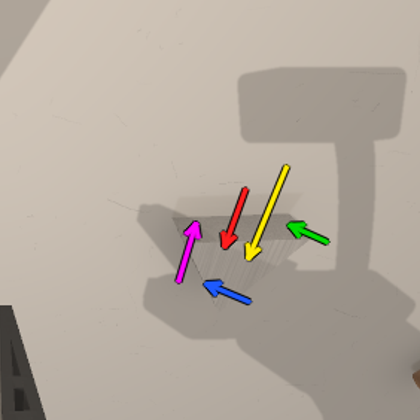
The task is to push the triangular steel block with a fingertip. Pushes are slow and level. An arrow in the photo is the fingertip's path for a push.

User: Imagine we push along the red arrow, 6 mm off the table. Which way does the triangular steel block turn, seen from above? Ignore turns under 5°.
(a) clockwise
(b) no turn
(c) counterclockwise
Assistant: b
